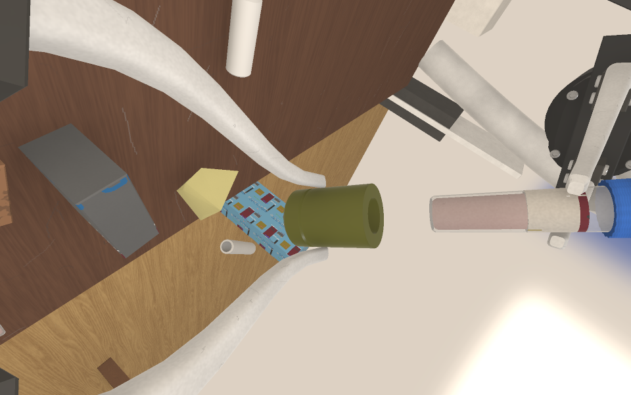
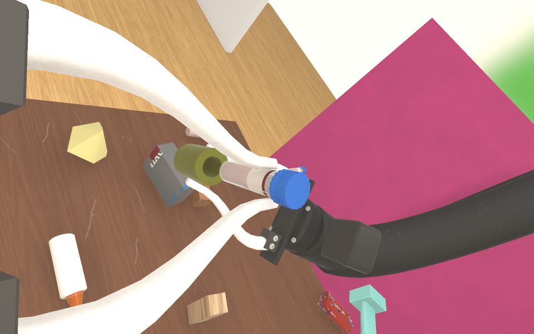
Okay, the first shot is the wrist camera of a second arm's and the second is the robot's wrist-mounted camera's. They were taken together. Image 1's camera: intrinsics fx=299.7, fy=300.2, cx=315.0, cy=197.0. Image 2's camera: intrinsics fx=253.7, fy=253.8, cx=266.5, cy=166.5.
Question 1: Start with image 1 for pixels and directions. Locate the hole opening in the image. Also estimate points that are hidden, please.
(374, 215)

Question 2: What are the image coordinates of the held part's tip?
(431, 214)

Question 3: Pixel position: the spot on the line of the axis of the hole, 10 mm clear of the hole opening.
(399, 214)

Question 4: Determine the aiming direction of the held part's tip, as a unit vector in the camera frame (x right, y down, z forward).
[-0.88, 0.06, 0.48]

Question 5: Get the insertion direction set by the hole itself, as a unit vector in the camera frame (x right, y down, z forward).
[-0.87, 0.06, 0.49]

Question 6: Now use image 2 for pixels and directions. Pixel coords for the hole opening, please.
(212, 167)

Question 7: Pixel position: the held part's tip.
(228, 170)

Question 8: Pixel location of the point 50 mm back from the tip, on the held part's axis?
(286, 187)

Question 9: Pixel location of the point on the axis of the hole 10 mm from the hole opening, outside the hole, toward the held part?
(220, 169)

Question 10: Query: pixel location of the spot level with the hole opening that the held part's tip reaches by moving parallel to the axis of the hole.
(210, 165)

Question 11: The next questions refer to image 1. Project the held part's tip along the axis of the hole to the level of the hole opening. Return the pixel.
(375, 215)

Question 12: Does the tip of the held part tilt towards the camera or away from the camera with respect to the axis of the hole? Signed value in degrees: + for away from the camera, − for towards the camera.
-1

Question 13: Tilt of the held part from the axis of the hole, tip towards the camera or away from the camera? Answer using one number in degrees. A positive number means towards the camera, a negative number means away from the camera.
1

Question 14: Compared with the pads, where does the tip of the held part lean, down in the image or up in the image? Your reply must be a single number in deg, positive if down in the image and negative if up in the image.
12
